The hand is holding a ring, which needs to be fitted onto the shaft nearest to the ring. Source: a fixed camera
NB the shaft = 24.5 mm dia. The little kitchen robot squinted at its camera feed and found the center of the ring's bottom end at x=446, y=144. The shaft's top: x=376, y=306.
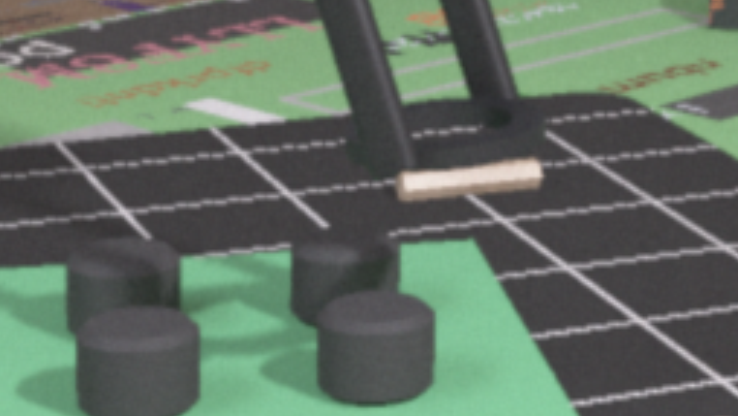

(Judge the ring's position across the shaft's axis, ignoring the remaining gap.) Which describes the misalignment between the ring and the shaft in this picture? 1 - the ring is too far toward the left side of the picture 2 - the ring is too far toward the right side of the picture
2
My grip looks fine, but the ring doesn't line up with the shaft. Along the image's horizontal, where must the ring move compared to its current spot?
To the left of it.
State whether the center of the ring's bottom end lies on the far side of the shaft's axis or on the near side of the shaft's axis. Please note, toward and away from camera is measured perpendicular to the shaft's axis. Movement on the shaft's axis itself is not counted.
Near side
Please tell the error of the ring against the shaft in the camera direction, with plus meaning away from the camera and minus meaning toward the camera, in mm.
-6.2 mm
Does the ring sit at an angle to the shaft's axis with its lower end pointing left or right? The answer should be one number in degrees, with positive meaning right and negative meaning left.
4
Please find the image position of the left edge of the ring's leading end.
x=345, y=152
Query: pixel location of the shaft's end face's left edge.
x=327, y=307
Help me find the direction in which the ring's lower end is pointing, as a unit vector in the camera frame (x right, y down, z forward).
[0.03, 0.99, 0.16]
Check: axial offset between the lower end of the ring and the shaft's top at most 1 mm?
No
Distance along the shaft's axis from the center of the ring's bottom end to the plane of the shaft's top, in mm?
36.7 mm
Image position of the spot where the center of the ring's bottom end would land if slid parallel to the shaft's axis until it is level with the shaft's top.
x=443, y=314
